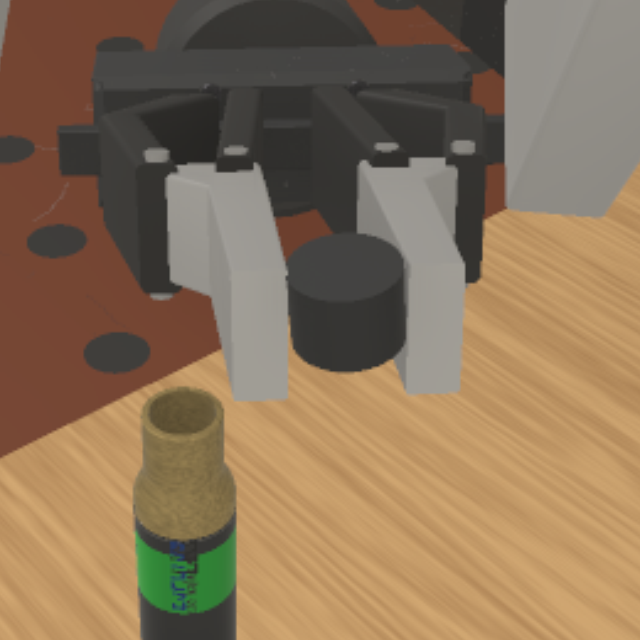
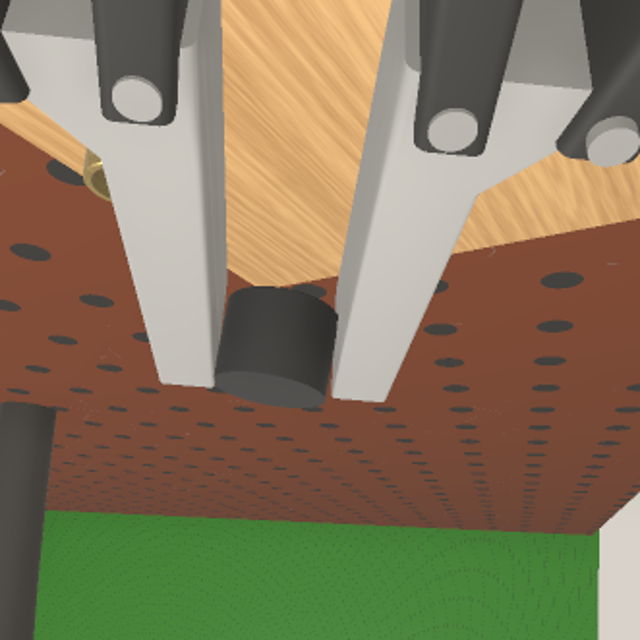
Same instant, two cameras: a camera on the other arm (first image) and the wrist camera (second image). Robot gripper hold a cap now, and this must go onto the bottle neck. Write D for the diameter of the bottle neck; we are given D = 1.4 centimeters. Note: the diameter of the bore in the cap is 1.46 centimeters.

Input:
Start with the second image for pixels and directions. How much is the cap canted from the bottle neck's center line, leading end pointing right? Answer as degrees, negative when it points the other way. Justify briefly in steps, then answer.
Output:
Leading end at (283, 309)
10 mm back along its center line: (273, 367)
If it were straight, that would be at (279, 368)
The difference has a component of 6.2 px left
At about 6.15 px/mm, that's 6.2 / 6.15 = 1.0 mm
Its tail end leans asin(1.0 / 10) = 6° that way, so its leading end points right
Answer: +6
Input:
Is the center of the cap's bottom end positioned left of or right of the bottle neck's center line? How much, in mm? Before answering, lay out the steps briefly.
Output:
Leading end at (283, 309), bottle neck at (127, 186)
Gap along the axis ≈ 17.4 mm
Pushed straight on, it lands at (291, 211)
Its miss has a component of 166.2 px right
Scale that way ≈ 6.12 px/mm
Offset = 166.2 / 6.12 = 27.2 mm
Answer: Right, 27.2 mm
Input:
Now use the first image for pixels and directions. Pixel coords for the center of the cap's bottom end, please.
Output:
(348, 337)
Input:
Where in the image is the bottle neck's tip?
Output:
(182, 412)
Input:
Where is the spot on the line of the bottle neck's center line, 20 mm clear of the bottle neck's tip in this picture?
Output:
(179, 317)
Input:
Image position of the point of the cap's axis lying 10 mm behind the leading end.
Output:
(345, 286)
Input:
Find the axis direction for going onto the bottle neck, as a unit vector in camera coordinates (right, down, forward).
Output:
[-0.02, 0.80, 0.60]
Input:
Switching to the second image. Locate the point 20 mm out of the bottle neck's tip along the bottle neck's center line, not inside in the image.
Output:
(113, 303)
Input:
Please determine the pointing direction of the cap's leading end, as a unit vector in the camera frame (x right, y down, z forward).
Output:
[0.17, -0.97, 0.18]
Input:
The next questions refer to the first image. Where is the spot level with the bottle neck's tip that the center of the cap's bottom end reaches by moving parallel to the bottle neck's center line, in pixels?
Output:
(343, 418)
